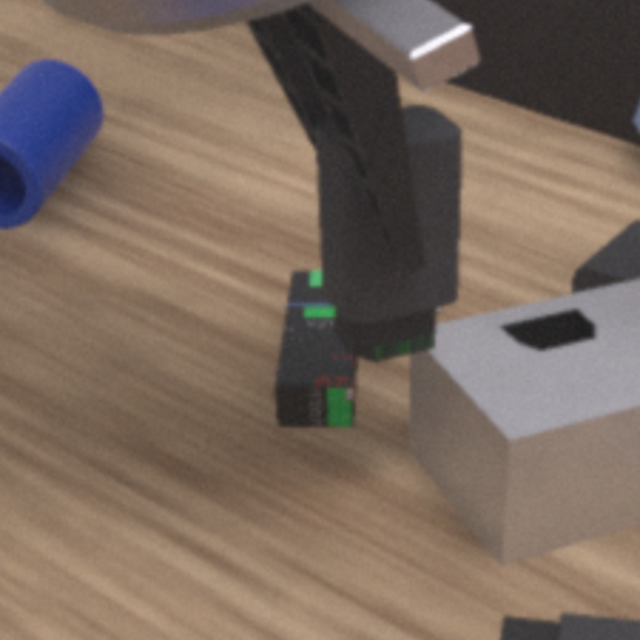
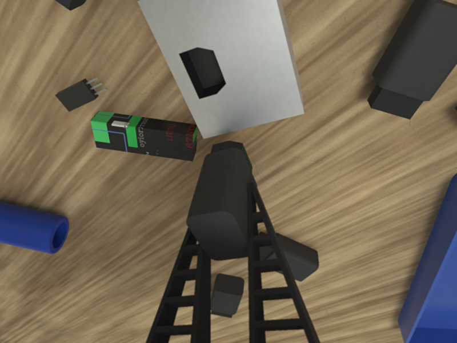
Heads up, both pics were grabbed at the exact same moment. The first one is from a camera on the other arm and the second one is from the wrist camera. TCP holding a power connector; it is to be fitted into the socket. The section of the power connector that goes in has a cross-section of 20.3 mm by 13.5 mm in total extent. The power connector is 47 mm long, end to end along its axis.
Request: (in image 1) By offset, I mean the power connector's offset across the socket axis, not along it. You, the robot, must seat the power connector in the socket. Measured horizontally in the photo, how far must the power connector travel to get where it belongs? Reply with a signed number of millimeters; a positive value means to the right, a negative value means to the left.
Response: +36.0 mm

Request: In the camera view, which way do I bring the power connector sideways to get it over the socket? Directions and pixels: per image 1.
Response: To the right

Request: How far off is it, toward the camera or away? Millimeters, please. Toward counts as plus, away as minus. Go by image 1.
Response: +18.7 mm
